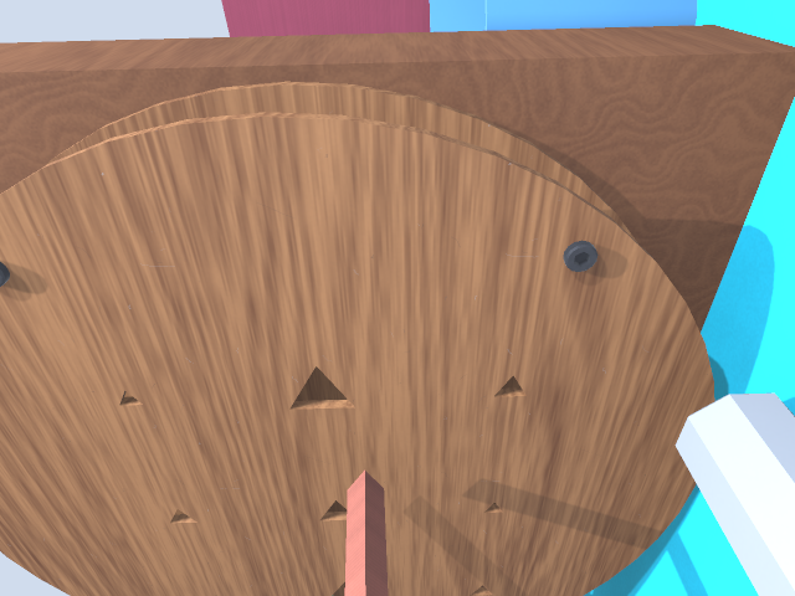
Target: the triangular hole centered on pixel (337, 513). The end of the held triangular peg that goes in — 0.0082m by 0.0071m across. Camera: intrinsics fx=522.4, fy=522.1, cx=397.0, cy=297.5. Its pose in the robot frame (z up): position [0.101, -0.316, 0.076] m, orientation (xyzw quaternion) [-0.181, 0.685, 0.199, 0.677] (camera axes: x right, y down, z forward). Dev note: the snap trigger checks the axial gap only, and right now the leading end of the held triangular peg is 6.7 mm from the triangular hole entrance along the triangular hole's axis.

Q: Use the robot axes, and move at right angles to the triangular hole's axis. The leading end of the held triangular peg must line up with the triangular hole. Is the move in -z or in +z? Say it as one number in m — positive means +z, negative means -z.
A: 0.0085

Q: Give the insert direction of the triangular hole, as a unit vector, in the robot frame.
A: [1.00, -0.06, 0.00]

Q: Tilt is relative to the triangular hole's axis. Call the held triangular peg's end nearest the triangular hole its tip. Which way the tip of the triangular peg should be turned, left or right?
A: It should be turned to the right.

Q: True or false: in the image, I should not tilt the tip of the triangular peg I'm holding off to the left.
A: True

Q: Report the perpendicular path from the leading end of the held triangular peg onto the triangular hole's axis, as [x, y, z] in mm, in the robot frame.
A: [1.4, 21.9, 8.5]

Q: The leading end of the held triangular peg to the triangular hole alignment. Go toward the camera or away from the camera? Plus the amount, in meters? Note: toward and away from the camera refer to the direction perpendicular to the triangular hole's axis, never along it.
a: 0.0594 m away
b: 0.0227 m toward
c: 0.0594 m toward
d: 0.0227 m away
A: d

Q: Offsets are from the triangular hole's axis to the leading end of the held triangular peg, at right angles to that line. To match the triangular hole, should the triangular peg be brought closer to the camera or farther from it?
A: Farther

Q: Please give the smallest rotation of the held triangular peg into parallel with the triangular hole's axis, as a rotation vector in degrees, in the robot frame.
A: [0, 2, 2]

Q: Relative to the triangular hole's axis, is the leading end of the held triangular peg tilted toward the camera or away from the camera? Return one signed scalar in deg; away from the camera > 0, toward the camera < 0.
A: -2

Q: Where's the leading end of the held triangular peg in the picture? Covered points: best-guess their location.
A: (365, 482)

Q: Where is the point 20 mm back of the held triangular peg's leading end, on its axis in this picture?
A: (366, 574)

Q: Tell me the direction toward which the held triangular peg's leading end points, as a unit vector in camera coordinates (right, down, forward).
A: [-0.05, -0.59, 0.80]

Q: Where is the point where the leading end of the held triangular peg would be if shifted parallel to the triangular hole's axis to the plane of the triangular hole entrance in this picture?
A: (366, 457)

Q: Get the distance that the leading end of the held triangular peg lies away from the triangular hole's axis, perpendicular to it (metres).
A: 0.0235 m
